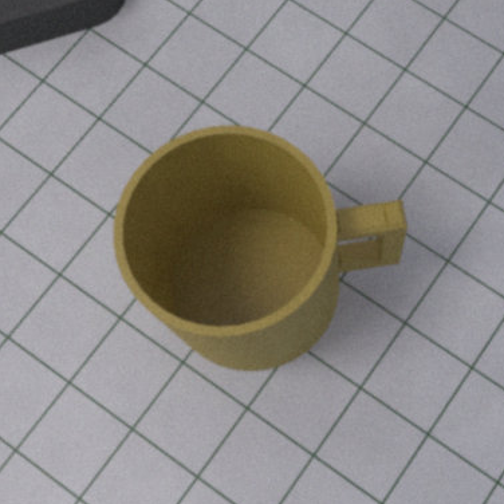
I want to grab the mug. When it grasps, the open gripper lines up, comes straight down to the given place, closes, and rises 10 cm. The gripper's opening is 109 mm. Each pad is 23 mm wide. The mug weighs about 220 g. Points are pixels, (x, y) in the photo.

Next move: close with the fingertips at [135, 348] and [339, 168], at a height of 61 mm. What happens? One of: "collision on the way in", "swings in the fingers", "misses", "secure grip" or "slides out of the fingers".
secure grip
